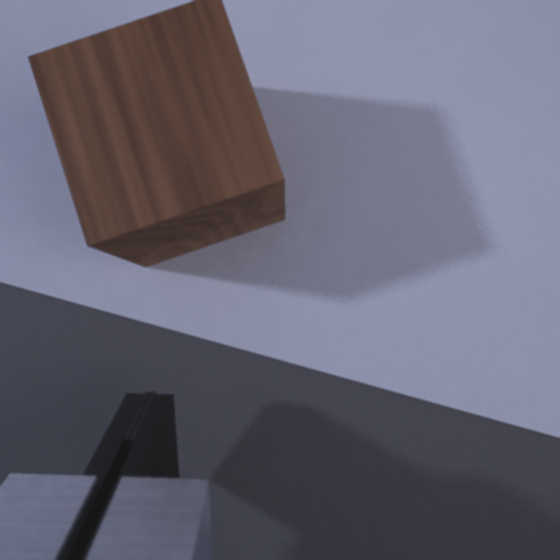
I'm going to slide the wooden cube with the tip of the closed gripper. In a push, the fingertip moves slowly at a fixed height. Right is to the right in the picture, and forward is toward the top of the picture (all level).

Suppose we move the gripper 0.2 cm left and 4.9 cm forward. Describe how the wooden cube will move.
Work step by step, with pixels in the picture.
The push goes from (155, 436) to (151, 211).
In the picture, it goes mostly up.
The center of mass is at (176, 150). Projected to the push's height, it's at (180, 157).
The push's line passes left of the center of mass.
Pushing up, left of the center of mass, turns it clockwise.
Answer: It slides, and turns clockwise by about 25° (seen from above).

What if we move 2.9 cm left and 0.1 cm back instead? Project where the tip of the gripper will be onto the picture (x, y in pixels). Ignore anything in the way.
(18, 440)
